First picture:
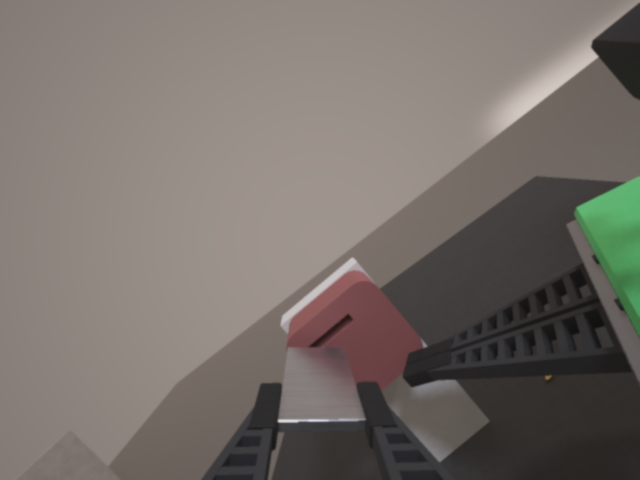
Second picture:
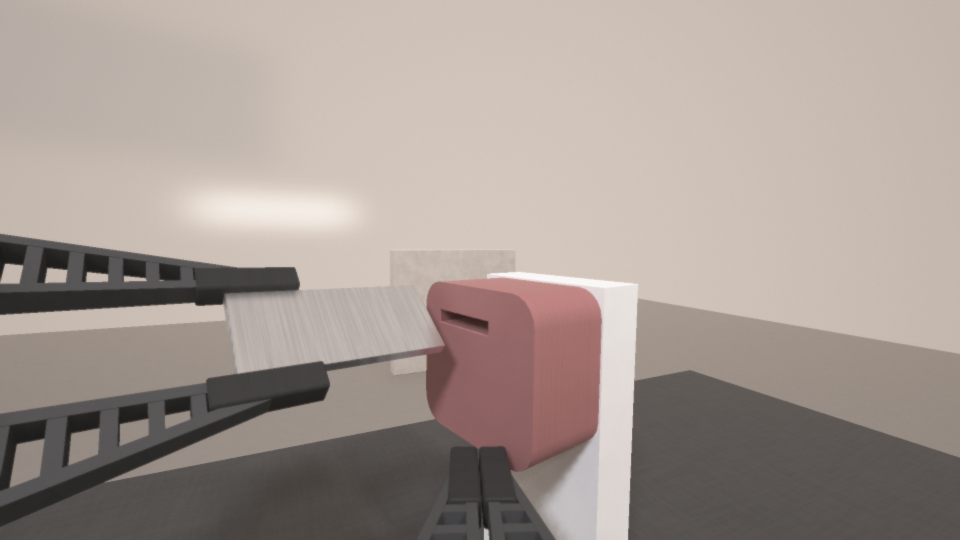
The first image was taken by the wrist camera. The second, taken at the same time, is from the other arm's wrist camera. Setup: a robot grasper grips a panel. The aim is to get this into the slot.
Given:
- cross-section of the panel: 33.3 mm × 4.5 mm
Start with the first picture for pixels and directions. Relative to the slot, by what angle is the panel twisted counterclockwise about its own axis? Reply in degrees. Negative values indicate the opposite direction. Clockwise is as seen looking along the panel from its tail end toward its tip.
-41
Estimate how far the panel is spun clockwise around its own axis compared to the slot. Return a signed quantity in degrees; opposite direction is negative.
41
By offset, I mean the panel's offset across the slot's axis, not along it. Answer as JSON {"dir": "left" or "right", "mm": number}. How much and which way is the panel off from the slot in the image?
{"dir": "left", "mm": 10}
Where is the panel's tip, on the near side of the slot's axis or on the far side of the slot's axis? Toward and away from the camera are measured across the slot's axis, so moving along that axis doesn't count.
Far side
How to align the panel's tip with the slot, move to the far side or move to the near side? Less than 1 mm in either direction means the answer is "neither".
Near side
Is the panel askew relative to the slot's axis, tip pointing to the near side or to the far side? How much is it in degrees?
Far side, 1 deg
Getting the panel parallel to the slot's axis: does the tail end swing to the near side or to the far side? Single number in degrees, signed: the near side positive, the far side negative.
-1
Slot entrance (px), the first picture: [330, 334]
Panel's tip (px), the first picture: [316, 351]
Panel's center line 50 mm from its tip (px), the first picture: [319, 395]
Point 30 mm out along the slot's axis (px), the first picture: [334, 355]
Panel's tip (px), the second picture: [427, 317]
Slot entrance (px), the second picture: [462, 321]
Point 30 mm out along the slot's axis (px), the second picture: [396, 330]
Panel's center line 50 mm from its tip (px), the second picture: [303, 329]
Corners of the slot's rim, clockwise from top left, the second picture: [440, 309], [488, 321], [487, 335], [440, 321]
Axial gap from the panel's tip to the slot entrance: 10 mm
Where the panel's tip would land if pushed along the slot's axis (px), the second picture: [447, 314]
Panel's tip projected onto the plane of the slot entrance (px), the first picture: [315, 344]
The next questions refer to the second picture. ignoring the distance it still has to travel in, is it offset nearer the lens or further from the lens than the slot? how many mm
further from the lens, 10 mm
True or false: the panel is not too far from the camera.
False
